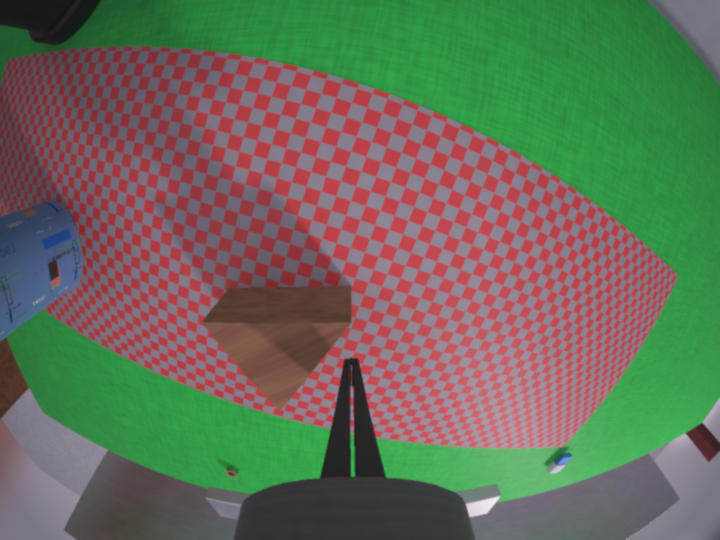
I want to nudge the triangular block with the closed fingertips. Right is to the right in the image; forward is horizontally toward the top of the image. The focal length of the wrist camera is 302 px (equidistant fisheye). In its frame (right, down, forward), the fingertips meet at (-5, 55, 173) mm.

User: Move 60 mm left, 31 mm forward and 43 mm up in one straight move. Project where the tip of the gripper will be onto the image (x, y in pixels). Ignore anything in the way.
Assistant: (217, 364)

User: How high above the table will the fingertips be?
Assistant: 59 mm

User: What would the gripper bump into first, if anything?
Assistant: The triangular block
